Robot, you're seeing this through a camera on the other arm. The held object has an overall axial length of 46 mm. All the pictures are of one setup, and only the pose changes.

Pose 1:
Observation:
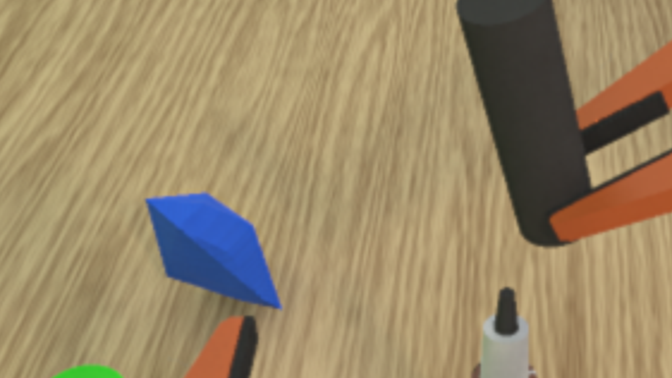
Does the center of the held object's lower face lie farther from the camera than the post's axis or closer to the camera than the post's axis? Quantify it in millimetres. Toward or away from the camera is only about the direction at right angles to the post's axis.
closer, 5.1 mm
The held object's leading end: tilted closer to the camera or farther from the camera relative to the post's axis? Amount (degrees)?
farther, 6°
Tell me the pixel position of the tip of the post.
[507, 292]
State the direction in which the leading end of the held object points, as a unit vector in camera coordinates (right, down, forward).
[0.21, 0.65, 0.73]

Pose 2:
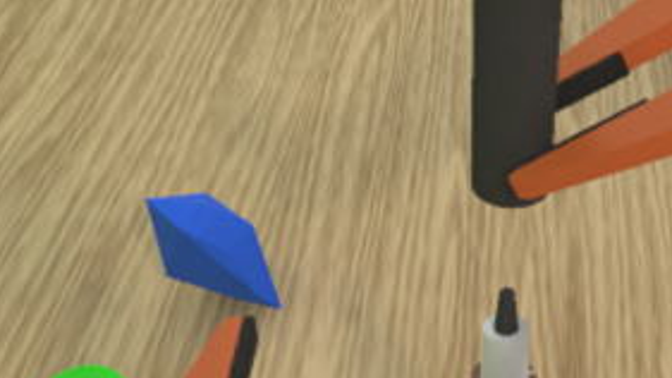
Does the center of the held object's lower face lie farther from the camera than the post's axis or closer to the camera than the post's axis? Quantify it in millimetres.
0.0 mm
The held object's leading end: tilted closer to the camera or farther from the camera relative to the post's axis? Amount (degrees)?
0°
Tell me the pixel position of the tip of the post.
[507, 292]
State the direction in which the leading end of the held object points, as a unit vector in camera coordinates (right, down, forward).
[-0.03, 0.73, 0.68]

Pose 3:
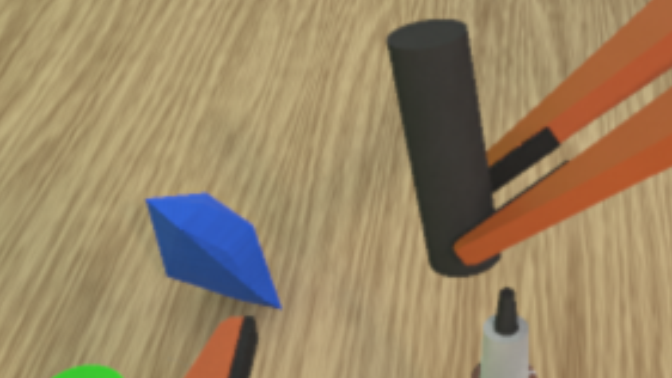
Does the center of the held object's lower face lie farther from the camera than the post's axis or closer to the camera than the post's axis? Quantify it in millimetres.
farther, 5.9 mm
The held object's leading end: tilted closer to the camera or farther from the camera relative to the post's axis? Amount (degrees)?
closer, 8°
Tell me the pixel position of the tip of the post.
[507, 292]
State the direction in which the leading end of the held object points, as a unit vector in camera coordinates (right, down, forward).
[0.12, 0.81, 0.57]

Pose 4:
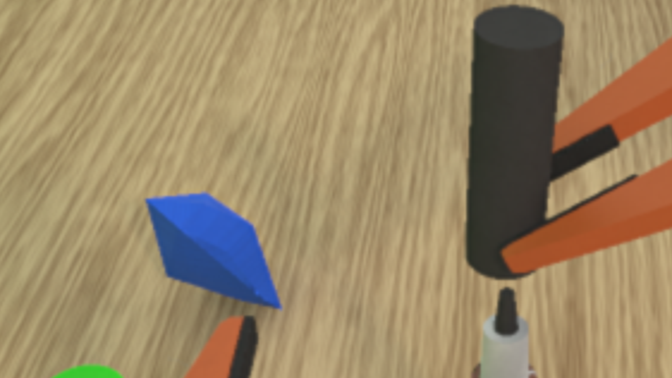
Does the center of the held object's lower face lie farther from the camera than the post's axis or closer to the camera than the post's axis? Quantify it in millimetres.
closer, 5.2 mm
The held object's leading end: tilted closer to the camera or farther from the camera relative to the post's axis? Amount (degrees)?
0°
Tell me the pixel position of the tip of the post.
[507, 292]
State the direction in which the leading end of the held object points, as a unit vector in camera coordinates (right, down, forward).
[-0.06, 0.73, 0.68]

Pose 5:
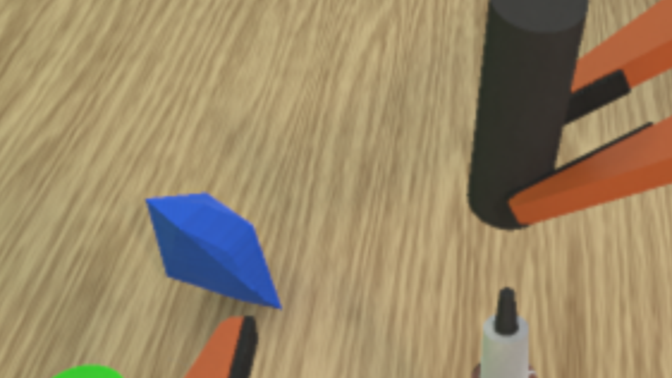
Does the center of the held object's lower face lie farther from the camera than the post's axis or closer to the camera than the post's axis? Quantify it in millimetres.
closer, 4.3 mm
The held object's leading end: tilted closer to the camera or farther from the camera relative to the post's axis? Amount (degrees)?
farther, 15°
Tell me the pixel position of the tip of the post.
[507, 292]
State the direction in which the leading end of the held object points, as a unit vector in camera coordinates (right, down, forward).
[-0.10, 0.52, 0.84]

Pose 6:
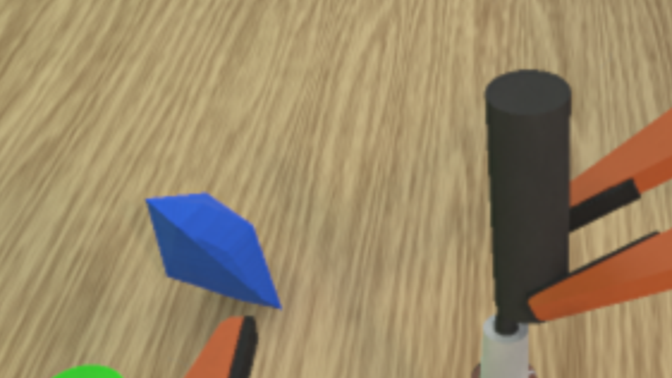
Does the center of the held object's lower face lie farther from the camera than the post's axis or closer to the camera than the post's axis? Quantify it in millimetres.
closer, 2.6 mm
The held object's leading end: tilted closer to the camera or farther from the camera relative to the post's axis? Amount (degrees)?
0°
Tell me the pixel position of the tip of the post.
[507, 292]
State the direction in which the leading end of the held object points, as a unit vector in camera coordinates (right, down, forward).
[0.03, 0.73, 0.68]

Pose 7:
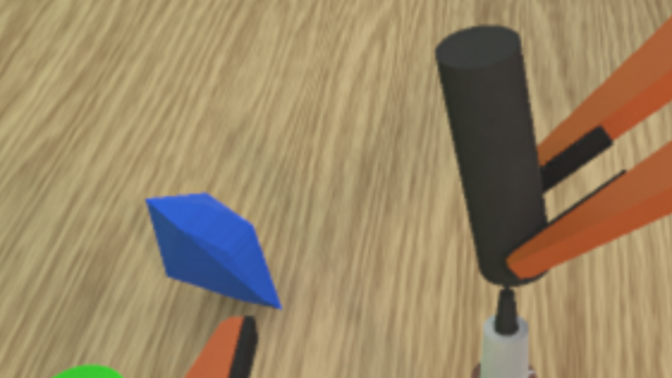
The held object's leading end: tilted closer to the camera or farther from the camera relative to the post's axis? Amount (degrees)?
closer, 1°
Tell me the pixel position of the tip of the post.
[507, 292]
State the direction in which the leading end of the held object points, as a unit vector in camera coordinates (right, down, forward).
[0.14, 0.73, 0.66]

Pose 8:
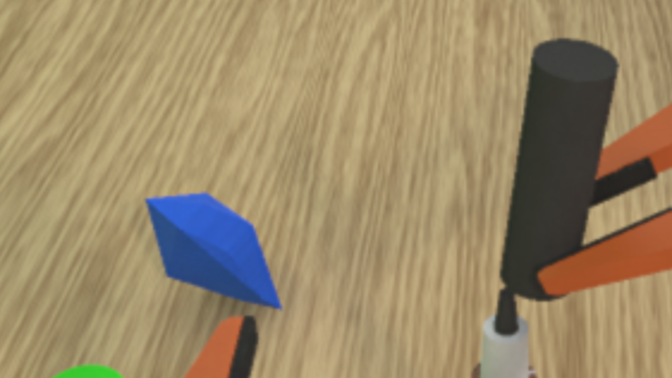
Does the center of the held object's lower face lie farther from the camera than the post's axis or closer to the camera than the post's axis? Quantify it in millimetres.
closer, 2.3 mm
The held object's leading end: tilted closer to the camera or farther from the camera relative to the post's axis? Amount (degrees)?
closer, 2°
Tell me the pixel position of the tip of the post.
[507, 292]
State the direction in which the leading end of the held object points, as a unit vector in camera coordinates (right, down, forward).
[-0.12, 0.74, 0.66]
